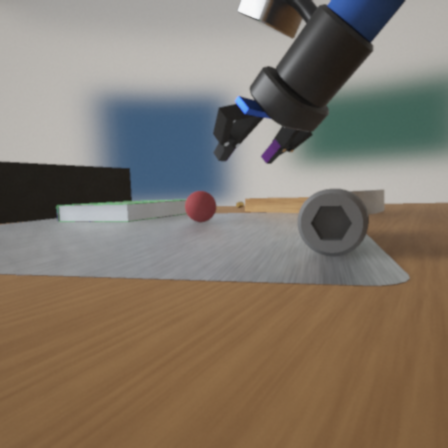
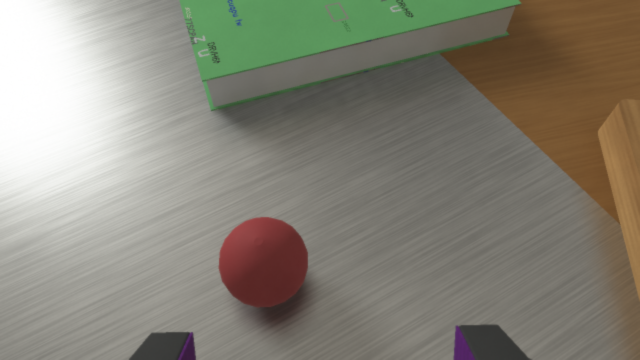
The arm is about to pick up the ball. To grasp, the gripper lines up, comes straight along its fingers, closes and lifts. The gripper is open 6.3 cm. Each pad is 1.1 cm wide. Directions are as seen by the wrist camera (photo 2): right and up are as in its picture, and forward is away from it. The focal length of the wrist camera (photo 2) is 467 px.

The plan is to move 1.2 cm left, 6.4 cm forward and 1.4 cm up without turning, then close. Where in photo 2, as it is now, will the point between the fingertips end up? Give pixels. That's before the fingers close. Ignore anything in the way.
(290, 252)

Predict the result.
It's held firmly, and lifts cleanly.

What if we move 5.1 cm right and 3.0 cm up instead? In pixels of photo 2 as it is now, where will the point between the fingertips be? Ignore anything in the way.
(536, 223)

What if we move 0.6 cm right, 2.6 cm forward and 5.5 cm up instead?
(343, 134)
